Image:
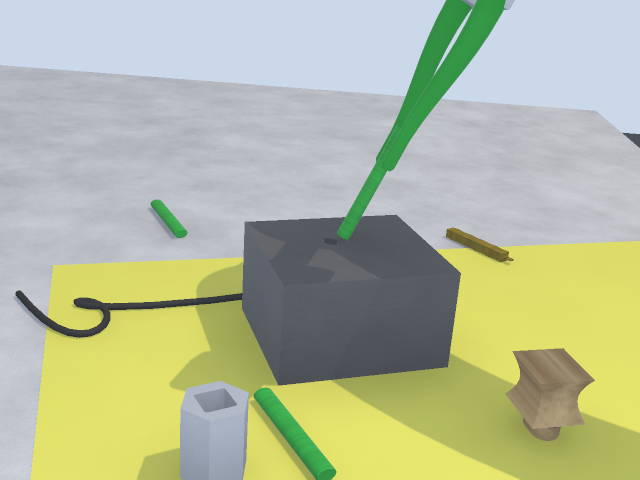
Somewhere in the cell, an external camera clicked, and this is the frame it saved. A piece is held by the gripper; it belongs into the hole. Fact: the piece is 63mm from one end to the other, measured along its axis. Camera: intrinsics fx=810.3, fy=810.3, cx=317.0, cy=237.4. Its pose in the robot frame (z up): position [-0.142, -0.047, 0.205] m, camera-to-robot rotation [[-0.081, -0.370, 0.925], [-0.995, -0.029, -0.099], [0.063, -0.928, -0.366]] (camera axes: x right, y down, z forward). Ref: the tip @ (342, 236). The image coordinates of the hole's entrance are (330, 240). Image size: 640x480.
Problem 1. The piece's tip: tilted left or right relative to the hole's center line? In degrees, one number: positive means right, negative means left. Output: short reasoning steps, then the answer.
Tip at (342, 236)
30 mm back along its center line: (371, 185)
If it were straight, that would be at (346, 180)
The difference has a component of 24.8 px right
At about 2.0 px/mm, that's 24.8 / 2.0 = 12.4 mm
Its top leans asin(12.4 / 30) = 24° that way, so its tip points left
So: -24
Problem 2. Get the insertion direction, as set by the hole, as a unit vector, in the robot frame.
[0.00, 0.00, -1.00]
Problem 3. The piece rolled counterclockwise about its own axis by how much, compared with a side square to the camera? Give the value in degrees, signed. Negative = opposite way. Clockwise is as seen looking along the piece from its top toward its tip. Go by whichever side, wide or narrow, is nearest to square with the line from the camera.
24
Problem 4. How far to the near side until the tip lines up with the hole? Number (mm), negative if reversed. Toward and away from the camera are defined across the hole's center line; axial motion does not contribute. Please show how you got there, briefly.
Tip at (342, 236), hole at (330, 240)
Gap along the axis ≈ 2.8 mm
Pushed straight in, it lands at (341, 241)
Its miss has a component of 0.1 px to the near side
Scale that way ≈ 0.72 px/mm
Offset = 0.1 / 0.72 = 0.1 mm
So: -0.1
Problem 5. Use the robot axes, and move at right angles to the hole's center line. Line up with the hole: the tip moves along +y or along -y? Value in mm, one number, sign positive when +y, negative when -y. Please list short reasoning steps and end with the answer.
Move right ≈ -5.7 mm, along [-0.13, -0.99, 0.00]
Move to the far side ≈ 0.1 mm, along [0.99, -0.13, 0.00]
y: -5.7 × -0.99 + 0.1 × -0.13 = 5.6 mm
So: 5.6
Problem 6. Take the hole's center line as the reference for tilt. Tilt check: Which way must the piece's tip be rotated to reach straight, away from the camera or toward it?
The tip must be rotated 12° away from the camera.
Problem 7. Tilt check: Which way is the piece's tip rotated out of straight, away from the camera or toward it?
The tip is rotated 12° toward the camera.
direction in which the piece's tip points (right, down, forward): [-0.48, 0.86, 0.16]
